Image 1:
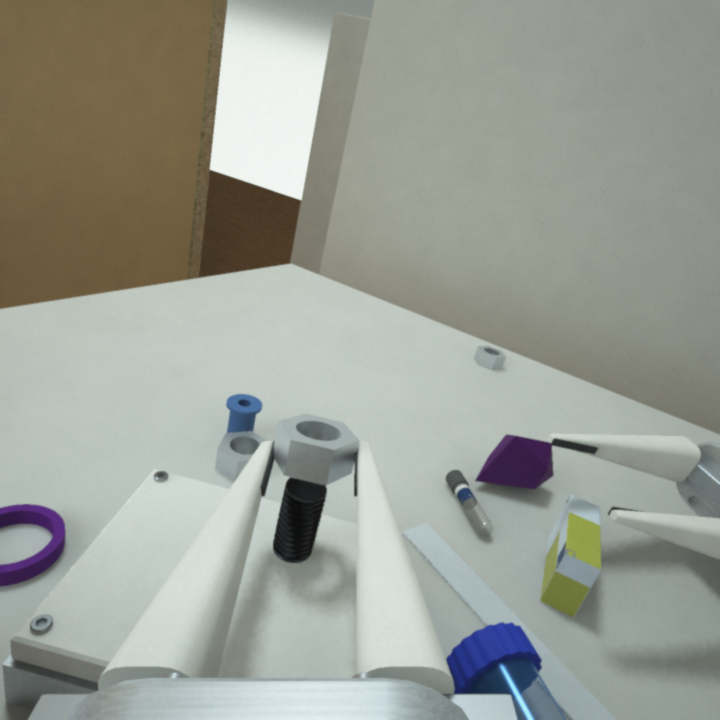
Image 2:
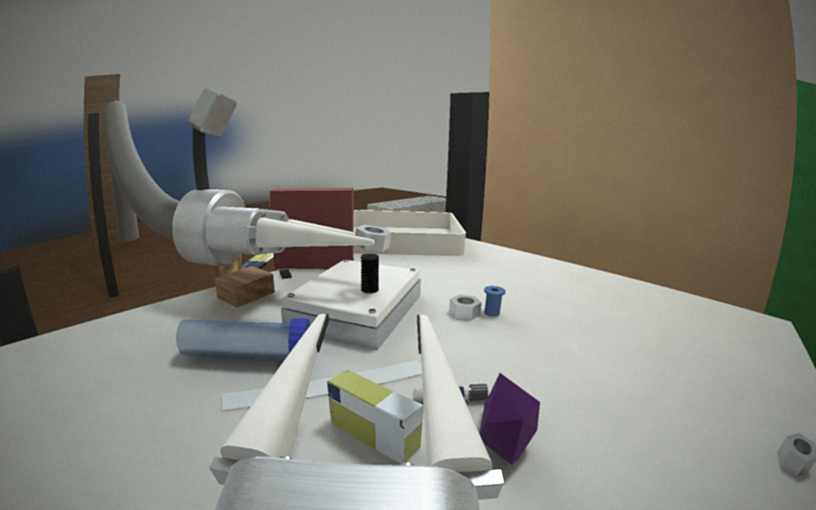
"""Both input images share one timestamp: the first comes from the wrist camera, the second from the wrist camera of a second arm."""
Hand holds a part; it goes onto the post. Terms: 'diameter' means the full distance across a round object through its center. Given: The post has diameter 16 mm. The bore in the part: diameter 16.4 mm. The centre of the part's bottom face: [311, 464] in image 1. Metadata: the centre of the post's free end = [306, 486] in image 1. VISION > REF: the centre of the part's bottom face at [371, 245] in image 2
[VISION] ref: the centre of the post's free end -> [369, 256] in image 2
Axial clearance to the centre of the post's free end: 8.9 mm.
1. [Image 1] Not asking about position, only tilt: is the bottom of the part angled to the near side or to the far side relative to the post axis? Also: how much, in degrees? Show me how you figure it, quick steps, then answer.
Bottom at [311, 464]
10 mm back along its center line: [316, 439]
If it were straight, that would be at [316, 441]
The difference has a component of 2.5 px to the far side
At about 1.58 px/mm, that's 2.5 / 1.58 = 1.6 mm
Its back end leans asin(1.6 / 10) = 9° that way, so its bottom points to the near side
Answer: Near side, 9°
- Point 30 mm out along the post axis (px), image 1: [322, 417]
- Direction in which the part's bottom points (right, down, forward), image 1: [-0.21, 0.95, 0.25]
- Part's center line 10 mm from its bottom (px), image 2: [373, 234]
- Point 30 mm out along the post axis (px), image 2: [370, 220]
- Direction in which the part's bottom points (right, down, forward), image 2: [-0.19, 0.93, 0.31]
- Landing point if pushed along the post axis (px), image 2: [371, 256]
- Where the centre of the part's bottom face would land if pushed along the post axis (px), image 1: [307, 484]
